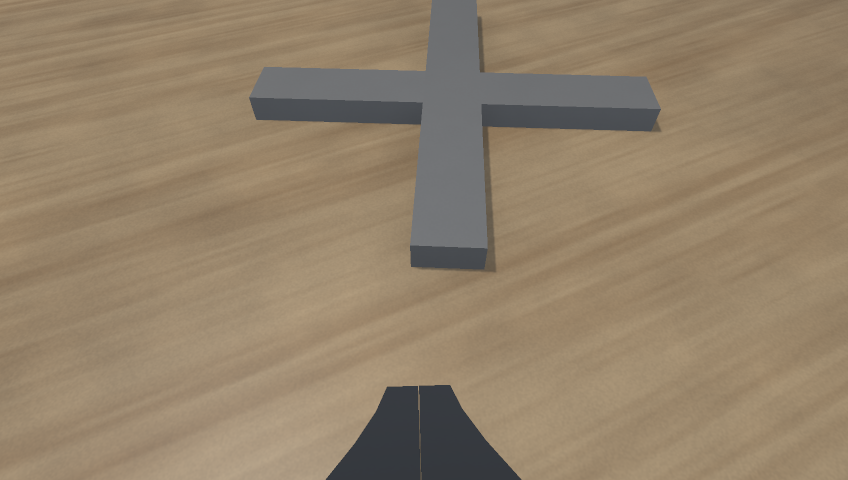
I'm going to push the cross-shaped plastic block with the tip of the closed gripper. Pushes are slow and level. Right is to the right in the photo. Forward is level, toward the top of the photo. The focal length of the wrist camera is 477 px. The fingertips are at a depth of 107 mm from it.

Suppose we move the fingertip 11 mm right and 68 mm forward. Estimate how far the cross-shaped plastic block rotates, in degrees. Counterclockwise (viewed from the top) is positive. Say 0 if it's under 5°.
0
